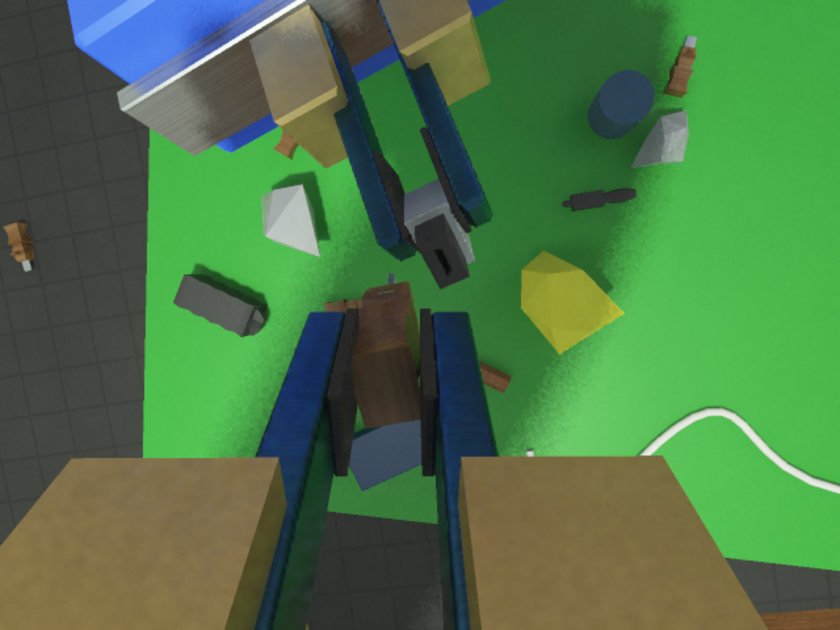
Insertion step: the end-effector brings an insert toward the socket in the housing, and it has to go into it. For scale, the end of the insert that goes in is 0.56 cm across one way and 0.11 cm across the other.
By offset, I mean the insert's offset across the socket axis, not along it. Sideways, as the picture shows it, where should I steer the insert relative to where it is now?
Further right
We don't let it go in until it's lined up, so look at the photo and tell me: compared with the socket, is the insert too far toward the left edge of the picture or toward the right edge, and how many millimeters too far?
Toward the left edge, 9.2 mm
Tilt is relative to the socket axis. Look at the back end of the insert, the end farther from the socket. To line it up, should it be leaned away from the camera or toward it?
Away
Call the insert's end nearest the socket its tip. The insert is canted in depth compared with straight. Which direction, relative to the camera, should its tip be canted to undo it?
Toward the camera
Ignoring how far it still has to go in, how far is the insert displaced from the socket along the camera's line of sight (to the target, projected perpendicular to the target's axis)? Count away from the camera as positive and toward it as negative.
+3.8 mm
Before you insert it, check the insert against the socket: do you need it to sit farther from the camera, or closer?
Closer
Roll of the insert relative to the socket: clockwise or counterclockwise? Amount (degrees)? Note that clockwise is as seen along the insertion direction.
clockwise, 15.3 degrees
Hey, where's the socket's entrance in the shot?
(443, 261)
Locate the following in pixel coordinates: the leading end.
(394, 283)
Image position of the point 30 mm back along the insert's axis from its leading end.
(387, 375)
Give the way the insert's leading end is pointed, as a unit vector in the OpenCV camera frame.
[-0.01, -0.46, 0.89]
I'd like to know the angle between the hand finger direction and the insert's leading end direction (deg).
1.1 degrees
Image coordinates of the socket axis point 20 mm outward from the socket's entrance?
(452, 323)
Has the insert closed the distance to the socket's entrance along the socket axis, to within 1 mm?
yes
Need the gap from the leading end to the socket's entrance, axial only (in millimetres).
0.3 mm
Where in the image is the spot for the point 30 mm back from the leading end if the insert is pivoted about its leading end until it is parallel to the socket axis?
(391, 392)
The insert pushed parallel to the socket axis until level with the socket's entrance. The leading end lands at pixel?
(394, 282)
